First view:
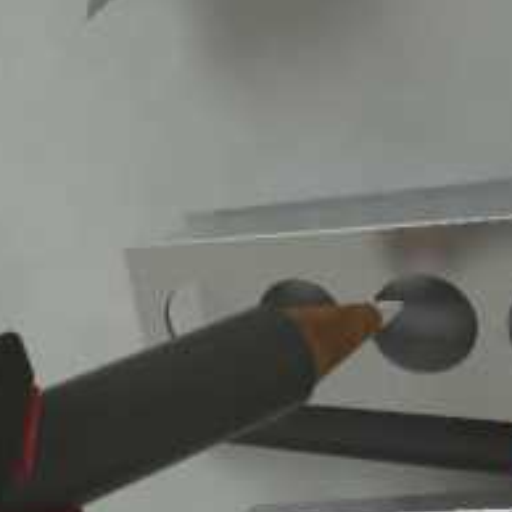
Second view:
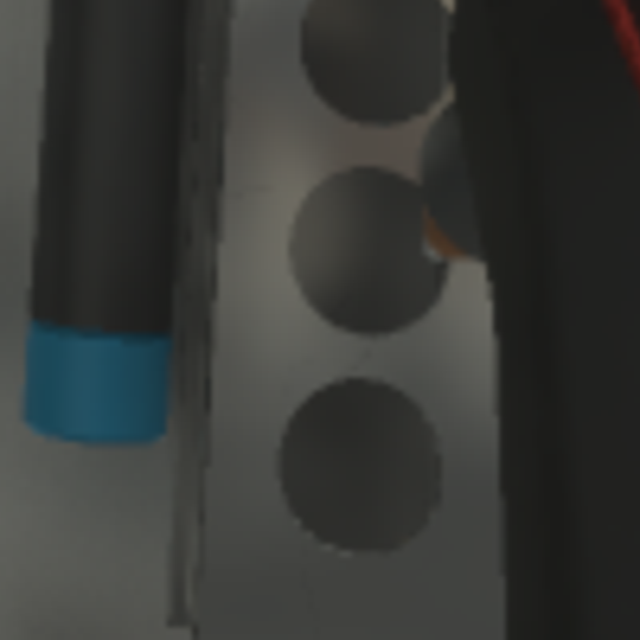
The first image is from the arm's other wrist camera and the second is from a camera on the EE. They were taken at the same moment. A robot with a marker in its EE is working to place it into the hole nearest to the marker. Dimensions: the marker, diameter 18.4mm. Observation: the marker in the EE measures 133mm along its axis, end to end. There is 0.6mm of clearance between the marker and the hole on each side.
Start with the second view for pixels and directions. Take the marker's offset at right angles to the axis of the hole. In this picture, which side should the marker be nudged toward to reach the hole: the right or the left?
It should be nudged toward the left.
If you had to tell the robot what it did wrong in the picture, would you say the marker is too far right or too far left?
I'd say it's too far right.
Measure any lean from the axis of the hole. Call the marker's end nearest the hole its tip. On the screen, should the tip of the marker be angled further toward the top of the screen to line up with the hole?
Yes
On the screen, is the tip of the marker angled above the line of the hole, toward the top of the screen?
No
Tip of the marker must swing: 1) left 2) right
2
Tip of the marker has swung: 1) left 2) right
1
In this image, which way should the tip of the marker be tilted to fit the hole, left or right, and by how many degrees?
Right, 4 degrees
